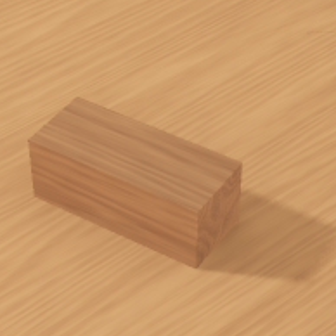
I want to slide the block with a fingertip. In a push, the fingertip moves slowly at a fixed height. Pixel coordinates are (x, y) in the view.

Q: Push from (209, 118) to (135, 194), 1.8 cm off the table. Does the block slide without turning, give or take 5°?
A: No.
